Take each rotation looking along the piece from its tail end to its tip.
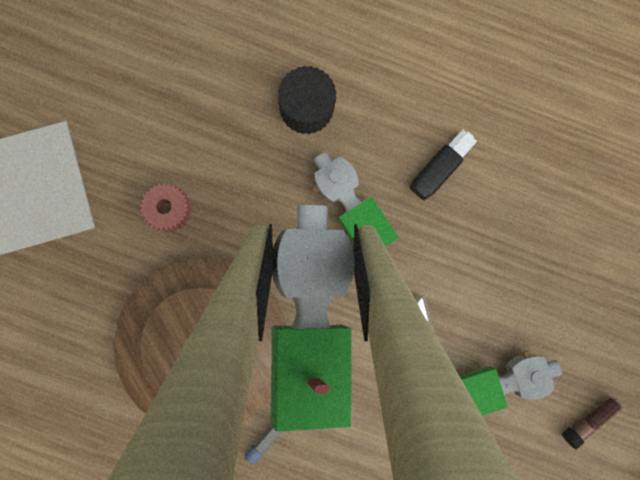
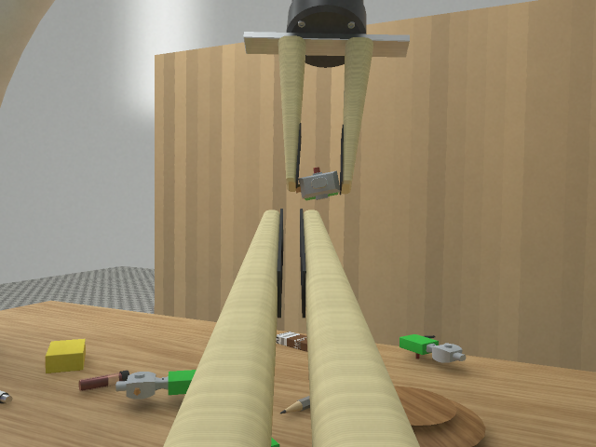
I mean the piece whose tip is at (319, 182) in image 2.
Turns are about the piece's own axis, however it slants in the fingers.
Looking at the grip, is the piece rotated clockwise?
yes
